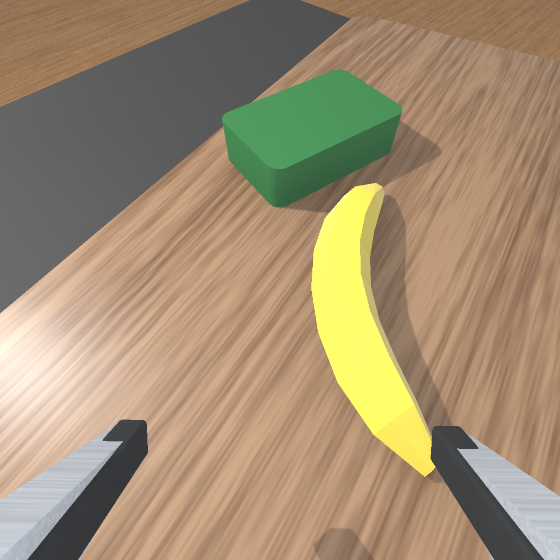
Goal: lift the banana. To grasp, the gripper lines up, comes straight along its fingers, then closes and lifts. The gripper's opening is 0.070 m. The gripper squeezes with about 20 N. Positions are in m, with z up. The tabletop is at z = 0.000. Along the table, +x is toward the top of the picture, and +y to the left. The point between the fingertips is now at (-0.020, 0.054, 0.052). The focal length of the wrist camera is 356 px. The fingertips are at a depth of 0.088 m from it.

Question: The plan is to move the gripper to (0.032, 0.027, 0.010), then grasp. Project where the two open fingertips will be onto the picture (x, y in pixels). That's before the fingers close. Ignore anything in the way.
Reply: (267, 323) and (432, 325)

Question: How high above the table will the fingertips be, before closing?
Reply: 0.010 m

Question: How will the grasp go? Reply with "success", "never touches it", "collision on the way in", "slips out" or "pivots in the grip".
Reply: success

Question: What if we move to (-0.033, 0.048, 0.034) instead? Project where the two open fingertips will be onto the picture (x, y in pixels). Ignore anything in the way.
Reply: (181, 499) and (440, 506)

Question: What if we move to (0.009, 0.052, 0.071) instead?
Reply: (151, 299) and (434, 302)
